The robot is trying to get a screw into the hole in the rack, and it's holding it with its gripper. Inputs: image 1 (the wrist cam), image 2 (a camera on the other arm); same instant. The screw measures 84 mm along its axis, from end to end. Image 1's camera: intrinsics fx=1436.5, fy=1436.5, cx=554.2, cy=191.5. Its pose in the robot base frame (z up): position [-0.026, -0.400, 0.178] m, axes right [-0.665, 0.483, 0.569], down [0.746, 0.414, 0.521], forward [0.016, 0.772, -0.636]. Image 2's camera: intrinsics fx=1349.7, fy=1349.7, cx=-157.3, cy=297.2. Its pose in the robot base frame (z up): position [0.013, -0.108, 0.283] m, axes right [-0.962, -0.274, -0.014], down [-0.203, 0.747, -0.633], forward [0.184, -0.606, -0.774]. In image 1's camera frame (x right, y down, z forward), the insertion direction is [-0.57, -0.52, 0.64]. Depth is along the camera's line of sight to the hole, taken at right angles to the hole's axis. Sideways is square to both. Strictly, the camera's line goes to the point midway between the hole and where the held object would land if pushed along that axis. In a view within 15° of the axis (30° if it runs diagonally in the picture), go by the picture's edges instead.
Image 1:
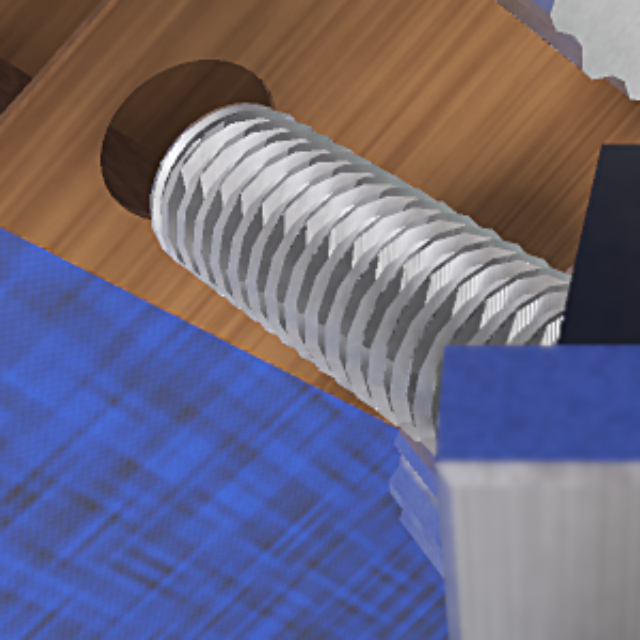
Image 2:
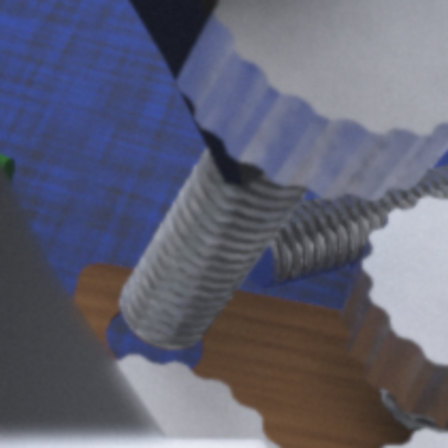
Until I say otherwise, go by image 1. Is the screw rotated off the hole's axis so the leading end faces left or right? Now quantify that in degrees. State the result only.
11° left
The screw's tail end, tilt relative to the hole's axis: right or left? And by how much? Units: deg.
11° right
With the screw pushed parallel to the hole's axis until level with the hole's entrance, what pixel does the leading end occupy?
[192, 142]
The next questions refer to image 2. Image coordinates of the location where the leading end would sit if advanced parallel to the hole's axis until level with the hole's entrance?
[155, 339]
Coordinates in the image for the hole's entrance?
[155, 339]
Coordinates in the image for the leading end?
[162, 313]
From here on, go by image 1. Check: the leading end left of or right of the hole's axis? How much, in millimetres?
0.0 mm
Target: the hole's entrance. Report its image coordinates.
[192, 142]
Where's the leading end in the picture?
[227, 185]
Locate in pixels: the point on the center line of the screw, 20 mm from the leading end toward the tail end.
[339, 258]
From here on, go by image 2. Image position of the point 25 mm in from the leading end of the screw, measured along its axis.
[208, 242]
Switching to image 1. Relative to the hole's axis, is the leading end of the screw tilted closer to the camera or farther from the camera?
Farther
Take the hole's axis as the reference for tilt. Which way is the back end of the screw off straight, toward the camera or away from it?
Toward the camera, by 2°.
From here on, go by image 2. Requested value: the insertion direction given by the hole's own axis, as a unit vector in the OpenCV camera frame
[0.01, 0.63, 0.77]
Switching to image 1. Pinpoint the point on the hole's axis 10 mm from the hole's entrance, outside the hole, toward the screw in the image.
[230, 189]
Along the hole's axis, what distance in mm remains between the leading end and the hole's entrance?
9.2 mm
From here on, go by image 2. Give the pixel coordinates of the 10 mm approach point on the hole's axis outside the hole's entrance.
[162, 310]
